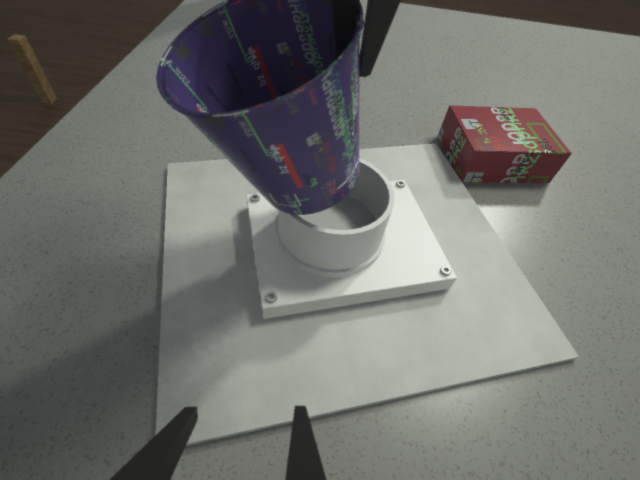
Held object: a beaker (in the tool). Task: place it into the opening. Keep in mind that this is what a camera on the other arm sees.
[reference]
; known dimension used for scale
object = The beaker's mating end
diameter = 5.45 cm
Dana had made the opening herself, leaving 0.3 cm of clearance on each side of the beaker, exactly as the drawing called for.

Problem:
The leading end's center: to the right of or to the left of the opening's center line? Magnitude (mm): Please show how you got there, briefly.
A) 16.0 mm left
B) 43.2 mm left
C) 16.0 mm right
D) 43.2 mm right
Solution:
Leading end at [309, 173], opening at [336, 189]
Gap along the axis ≈ 9.6 mm
Pushed straight in, it lands at [308, 186]
Its miss has a component of 28.2 px to the left
Scale that way ≈ 1.76 px/mm
Offset = 28.2 / 1.76 = 16.0 mm
=> A
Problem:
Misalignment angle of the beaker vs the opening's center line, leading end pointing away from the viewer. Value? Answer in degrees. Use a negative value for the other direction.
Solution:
9
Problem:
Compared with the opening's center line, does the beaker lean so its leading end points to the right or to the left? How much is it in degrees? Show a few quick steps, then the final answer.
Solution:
Leading end at [309, 173]
50 mm back along its center line: [279, 98]
If it were straight, that would be at [316, 86]
The difference has a component of 35.3 px to the left
At about 2.28 px/mm, that's 35.3 / 2.28 = 15.5 mm
Its rear end leans asin(15.5 / 50) = 18° that way, so its leading end points to the right
=> right, 18°
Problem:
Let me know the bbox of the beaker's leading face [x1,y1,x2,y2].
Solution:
[263, 137, 358, 215]
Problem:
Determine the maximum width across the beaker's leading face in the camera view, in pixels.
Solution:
99 px
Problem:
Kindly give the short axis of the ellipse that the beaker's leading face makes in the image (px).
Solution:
72 px
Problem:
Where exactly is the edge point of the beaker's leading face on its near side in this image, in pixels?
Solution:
[306, 214]
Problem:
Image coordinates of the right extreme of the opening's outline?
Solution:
[389, 196]
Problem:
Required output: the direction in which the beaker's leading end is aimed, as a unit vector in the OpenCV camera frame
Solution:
[0.24, 0.51, 0.83]
